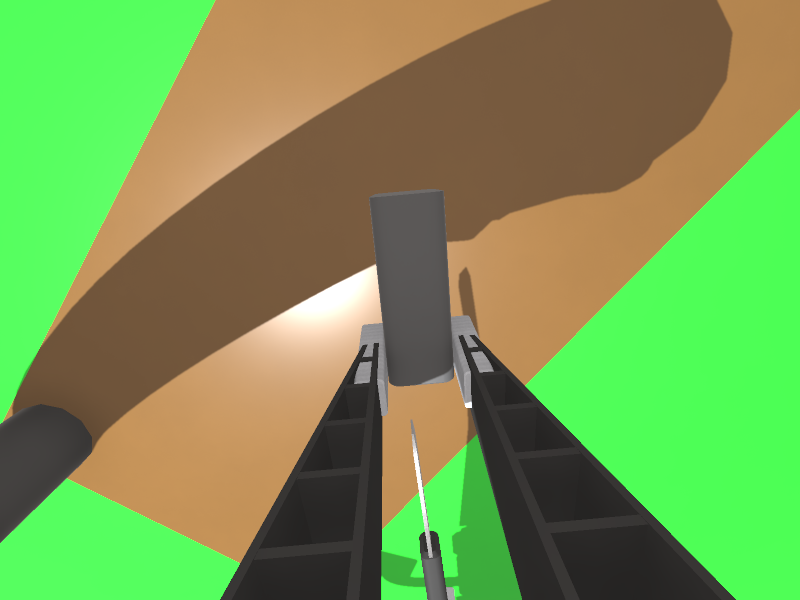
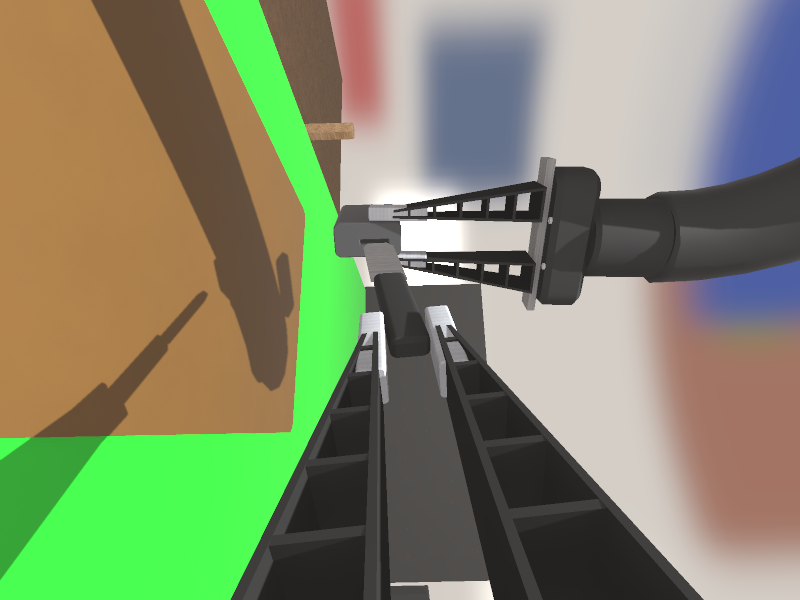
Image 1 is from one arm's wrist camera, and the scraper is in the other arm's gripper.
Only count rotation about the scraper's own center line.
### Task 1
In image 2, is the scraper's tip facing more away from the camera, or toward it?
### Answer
away
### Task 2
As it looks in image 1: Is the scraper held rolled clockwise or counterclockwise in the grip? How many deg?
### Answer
counterclockwise, 5°
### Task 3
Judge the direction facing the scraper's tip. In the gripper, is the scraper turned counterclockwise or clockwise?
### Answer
counterclockwise
